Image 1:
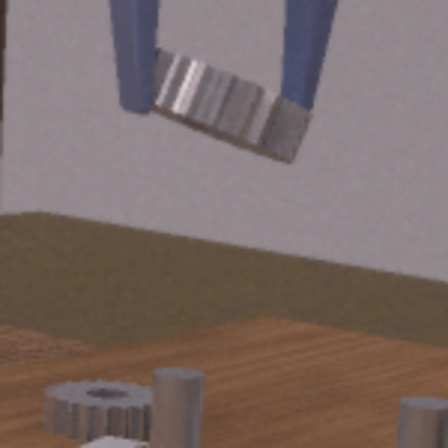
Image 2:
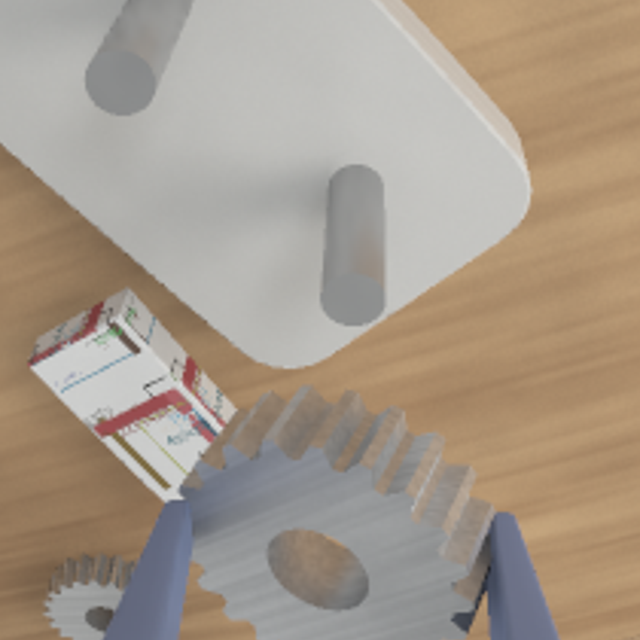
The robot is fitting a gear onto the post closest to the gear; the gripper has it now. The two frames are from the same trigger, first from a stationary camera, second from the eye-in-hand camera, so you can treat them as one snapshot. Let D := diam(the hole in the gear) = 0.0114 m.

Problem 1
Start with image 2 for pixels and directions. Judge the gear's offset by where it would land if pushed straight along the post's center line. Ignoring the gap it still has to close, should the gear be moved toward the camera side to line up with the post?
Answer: No

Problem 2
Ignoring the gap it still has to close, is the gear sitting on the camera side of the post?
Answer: Yes

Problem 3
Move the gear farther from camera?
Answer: Yes

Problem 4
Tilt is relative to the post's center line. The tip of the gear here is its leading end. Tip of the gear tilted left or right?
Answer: Right

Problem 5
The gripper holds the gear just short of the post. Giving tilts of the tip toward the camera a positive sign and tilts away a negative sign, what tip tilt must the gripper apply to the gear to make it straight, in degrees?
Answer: +4°

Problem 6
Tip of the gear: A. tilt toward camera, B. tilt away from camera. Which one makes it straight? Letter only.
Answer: A

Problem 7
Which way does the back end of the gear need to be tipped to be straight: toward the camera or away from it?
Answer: The back end needs to be tipped away from the camera.
